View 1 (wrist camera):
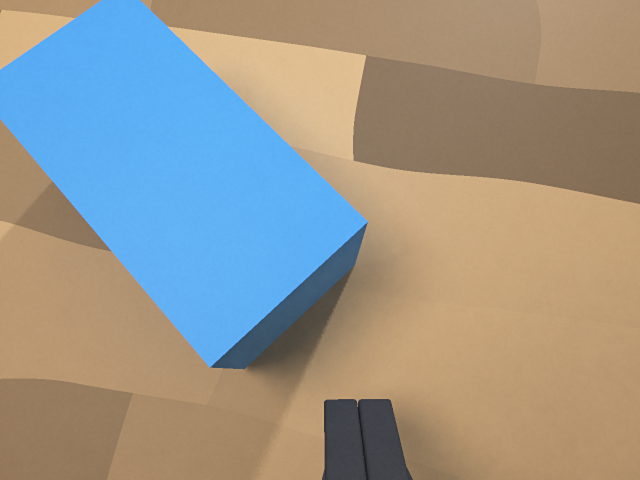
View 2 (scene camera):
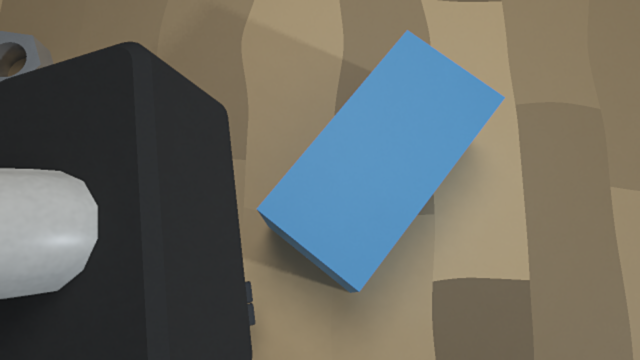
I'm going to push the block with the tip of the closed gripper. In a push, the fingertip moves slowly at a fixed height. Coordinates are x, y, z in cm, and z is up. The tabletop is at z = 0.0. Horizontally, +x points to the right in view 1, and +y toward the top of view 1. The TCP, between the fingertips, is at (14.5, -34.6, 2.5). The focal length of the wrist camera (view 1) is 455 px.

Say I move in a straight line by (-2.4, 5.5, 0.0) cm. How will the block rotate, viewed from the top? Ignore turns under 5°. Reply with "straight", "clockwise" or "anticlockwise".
anticlockwise
